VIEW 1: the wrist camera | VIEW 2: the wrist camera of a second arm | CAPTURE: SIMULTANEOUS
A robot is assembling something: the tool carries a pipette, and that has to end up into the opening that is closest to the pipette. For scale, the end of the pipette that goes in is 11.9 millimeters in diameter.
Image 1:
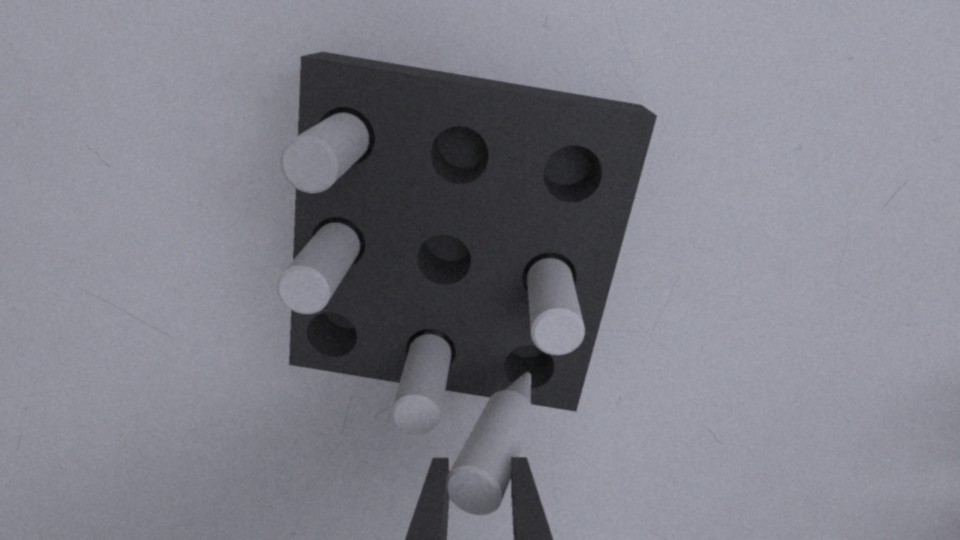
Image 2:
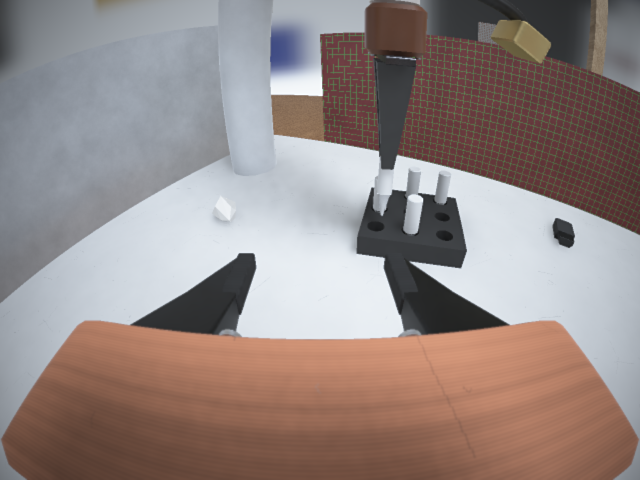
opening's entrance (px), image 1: [529, 367]
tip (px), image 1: [527, 375]
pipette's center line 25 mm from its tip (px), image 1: [508, 415]
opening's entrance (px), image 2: [375, 226]
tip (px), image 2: [381, 215]
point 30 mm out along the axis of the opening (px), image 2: [377, 200]
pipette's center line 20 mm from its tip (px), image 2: [383, 195]
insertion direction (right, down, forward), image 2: [0.04, 0.80, 0.60]
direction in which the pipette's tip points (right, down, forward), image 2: [-0.04, 0.92, 0.38]
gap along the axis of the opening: 13 mm
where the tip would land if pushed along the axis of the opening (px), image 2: [380, 225]
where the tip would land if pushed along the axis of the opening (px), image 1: [526, 354]
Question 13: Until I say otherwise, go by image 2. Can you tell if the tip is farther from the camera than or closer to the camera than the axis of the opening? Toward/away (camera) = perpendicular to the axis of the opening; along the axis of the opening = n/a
farther
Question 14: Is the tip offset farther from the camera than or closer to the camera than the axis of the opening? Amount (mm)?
2 mm farther
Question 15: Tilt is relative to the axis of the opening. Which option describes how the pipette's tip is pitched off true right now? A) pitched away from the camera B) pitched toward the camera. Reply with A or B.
B
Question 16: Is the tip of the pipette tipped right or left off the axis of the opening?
left
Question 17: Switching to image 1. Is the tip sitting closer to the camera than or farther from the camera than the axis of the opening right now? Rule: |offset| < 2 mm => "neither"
closer
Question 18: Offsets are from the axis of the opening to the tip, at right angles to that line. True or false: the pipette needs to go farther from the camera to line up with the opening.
True
